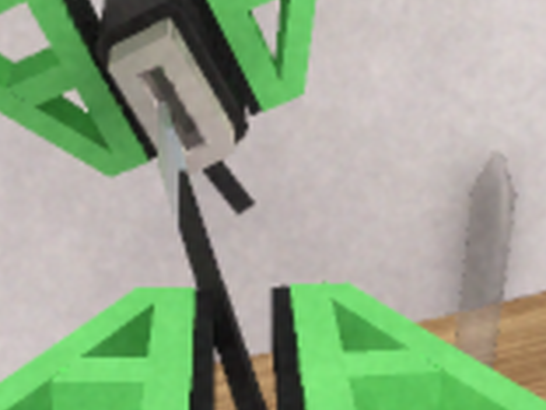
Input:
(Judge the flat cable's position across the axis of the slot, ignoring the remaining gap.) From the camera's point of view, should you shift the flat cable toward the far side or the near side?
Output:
The near side
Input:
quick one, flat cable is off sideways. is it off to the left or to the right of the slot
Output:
to the left
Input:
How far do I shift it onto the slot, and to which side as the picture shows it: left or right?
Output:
1 mm to the right
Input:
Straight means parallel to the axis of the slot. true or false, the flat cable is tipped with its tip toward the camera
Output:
true
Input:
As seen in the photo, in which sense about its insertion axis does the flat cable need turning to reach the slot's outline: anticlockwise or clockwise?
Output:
anticlockwise
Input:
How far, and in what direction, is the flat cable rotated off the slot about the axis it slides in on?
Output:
26 degrees clockwise
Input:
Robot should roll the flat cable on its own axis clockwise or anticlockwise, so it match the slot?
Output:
anticlockwise
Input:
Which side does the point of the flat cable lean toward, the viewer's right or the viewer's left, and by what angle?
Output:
The viewer's left, 11°
